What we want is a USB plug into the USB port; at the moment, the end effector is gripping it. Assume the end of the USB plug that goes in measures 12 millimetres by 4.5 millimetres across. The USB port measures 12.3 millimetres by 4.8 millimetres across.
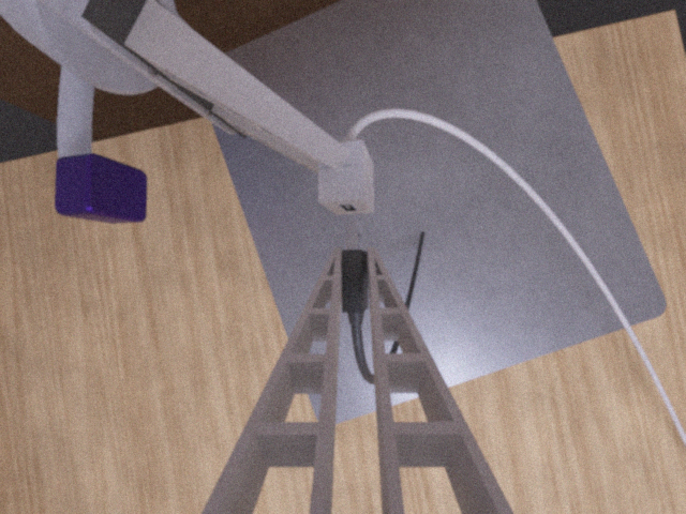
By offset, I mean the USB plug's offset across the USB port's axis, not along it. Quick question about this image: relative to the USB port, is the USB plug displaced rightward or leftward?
It's displaced rightward.
